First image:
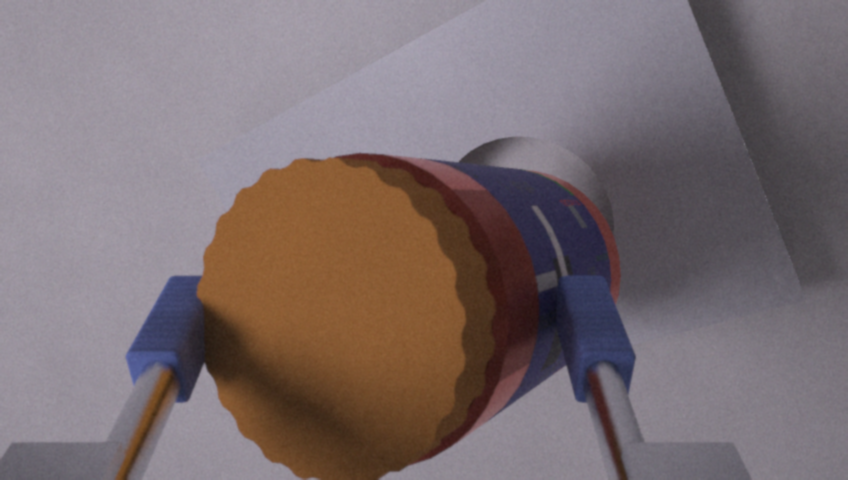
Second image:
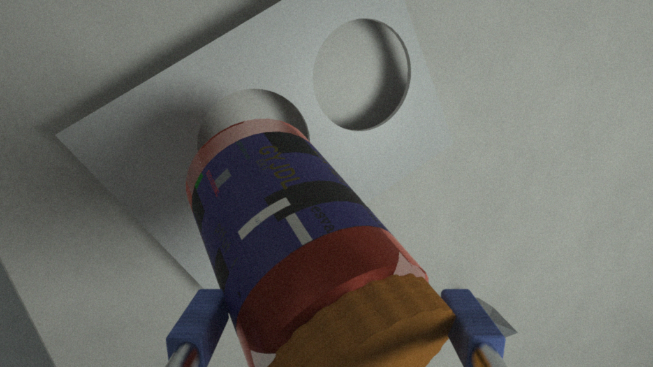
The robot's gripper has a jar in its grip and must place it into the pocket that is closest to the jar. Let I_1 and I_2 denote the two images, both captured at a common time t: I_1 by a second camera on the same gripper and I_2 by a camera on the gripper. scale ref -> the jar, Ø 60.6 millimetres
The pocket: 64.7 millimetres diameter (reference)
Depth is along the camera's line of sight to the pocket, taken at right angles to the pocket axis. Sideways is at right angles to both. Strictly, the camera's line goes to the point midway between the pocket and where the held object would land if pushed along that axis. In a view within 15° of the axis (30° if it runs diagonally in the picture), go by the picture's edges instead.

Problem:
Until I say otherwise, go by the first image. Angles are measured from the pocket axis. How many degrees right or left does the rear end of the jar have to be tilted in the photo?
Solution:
16° right.
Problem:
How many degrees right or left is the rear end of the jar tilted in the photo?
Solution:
16° left.
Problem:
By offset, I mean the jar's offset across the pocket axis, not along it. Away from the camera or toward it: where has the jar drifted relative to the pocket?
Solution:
Toward it
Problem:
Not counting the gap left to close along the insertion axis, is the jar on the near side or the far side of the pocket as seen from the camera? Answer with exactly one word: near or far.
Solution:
near
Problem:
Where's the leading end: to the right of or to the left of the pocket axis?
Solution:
Right
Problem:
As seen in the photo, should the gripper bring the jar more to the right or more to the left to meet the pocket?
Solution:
It should bring it more to the left.
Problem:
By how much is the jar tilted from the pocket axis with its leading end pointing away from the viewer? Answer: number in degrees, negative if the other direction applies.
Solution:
13
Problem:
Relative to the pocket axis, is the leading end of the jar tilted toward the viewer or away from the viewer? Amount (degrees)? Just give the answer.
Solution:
Away, 13°
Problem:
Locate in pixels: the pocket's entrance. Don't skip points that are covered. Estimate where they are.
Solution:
[522, 223]
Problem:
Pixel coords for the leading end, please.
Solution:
[520, 270]
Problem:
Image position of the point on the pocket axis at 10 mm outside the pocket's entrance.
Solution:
[515, 234]
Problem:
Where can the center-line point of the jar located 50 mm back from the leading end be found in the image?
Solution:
[447, 289]
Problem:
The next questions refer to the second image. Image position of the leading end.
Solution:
[253, 175]
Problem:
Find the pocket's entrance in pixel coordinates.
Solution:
[256, 146]
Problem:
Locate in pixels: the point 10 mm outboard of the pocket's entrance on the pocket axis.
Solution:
[259, 150]
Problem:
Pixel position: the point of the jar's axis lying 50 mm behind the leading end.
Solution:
[298, 250]
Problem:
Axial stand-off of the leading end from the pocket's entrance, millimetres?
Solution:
43 mm
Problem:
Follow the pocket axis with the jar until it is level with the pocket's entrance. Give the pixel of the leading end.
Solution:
[241, 152]
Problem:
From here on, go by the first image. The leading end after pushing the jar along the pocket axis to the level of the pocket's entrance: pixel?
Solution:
[547, 219]
